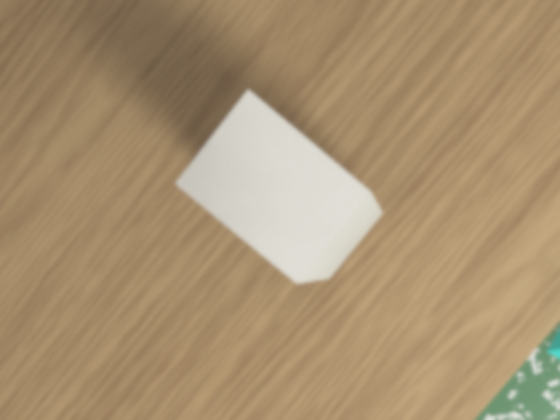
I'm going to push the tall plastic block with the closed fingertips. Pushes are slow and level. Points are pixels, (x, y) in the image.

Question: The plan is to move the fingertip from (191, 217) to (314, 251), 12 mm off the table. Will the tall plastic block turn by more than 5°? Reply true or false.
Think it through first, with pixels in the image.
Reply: In the image, it goes mostly right.
The center of mass is at (296, 200). Projected to the push's height, it's at (307, 206).
The push's line passes below the center of mass.
Pushing right, below the center of mass, turns it counterclockwise.
Answer: true
